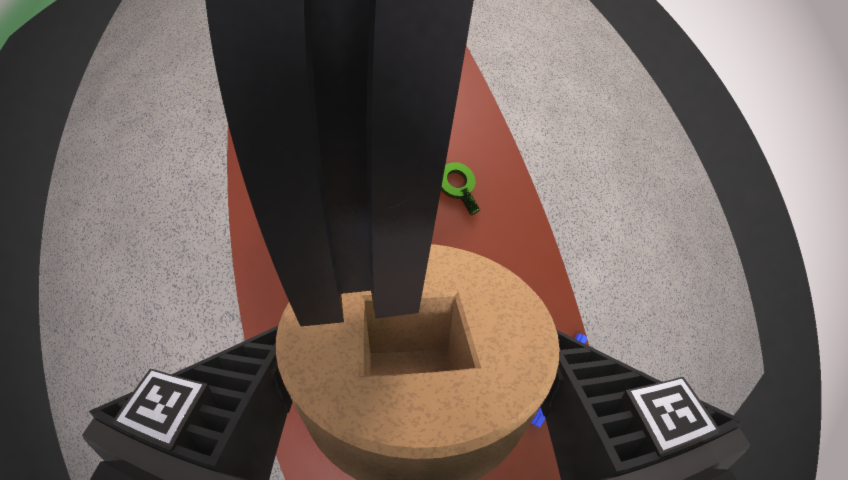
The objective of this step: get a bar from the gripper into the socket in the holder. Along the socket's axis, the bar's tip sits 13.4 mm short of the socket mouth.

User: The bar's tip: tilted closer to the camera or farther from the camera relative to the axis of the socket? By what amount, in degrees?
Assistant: farther, 17°
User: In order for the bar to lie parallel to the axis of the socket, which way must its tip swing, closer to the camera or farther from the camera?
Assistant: closer
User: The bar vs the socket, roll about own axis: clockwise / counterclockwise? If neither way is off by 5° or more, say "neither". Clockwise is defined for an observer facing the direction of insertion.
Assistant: counterclockwise
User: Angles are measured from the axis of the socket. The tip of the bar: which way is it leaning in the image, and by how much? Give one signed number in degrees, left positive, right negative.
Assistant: 2°
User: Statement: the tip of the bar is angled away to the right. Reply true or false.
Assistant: false
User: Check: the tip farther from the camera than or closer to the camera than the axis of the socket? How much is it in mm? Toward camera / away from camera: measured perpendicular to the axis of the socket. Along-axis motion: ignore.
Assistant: farther, 2.4 mm
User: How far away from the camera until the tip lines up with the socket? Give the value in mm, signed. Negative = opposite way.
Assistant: -2.4
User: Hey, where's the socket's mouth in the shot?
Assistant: (414, 329)
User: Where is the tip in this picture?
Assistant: (353, 272)
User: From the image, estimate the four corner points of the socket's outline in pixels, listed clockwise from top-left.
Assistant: (364, 297), (455, 293), (476, 365), (362, 373)
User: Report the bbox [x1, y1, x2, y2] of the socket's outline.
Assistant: [362, 293, 476, 373]
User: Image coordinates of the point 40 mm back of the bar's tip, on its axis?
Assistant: (340, 41)
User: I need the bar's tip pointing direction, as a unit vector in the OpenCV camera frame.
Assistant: [-0.10, 0.66, 0.74]
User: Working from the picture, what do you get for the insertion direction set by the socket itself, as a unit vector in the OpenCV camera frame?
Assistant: [-0.04, 0.85, 0.52]
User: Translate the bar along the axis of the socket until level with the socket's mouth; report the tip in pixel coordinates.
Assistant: (359, 323)
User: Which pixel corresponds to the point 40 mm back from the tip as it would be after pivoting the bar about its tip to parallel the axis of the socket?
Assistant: (341, 33)
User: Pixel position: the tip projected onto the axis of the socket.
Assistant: (416, 278)
